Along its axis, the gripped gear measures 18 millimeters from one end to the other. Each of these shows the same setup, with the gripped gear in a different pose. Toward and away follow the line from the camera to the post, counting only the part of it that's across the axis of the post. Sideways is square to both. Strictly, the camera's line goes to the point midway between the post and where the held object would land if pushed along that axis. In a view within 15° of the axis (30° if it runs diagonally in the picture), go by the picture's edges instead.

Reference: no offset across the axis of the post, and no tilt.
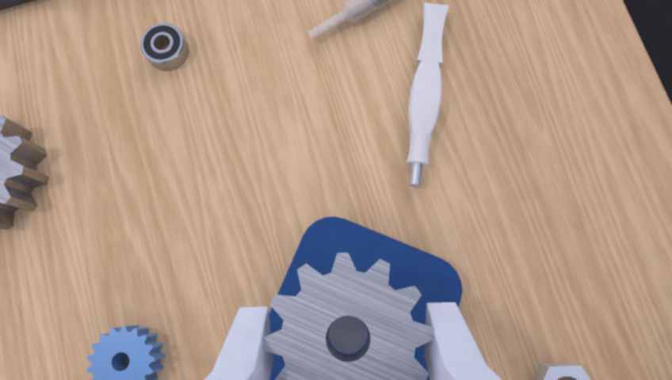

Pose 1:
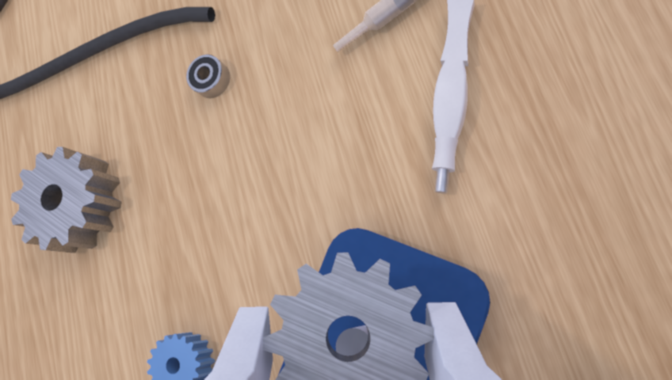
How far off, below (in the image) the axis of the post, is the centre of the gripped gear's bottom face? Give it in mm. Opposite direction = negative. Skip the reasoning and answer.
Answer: -4.2
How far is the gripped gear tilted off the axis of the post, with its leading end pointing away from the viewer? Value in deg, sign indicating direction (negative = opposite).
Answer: 16
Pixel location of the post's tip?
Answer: (353, 347)
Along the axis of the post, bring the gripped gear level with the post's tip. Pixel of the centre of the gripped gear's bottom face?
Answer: (354, 333)

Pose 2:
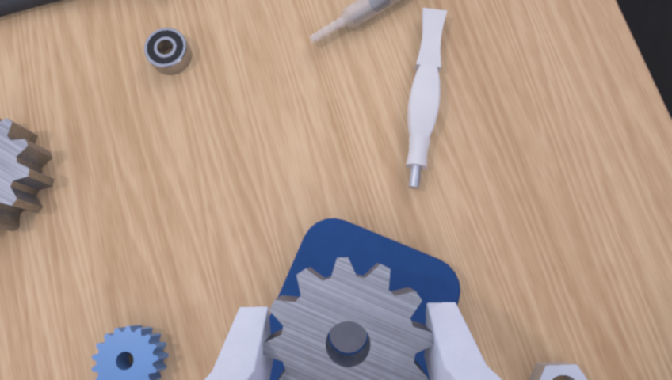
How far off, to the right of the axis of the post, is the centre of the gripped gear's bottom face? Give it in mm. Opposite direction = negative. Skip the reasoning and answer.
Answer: -0.1
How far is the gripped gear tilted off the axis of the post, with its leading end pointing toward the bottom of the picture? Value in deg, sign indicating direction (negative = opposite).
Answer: -5
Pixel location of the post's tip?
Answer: (348, 333)
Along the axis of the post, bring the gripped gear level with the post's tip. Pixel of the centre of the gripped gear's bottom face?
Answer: (348, 332)

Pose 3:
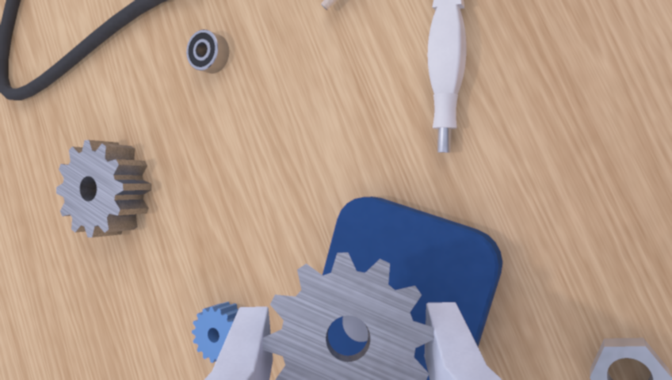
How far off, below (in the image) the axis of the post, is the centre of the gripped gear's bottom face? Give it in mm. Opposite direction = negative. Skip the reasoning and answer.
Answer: 1.4
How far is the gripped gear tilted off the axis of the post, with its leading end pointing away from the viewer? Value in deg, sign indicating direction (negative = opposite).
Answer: 28
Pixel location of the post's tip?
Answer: (359, 323)
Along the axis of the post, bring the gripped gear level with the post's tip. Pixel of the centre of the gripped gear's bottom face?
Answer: (363, 325)
